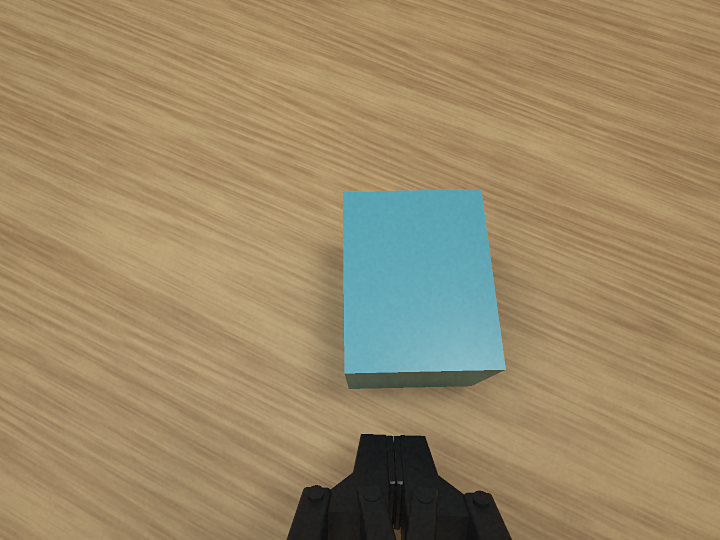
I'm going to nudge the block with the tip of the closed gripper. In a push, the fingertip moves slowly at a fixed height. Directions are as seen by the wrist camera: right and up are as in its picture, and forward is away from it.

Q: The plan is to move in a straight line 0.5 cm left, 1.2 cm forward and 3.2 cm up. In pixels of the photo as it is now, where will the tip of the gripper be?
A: [374, 355]

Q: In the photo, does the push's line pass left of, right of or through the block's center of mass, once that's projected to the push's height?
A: Left of it

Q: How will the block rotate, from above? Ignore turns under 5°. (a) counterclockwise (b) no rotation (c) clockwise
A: c
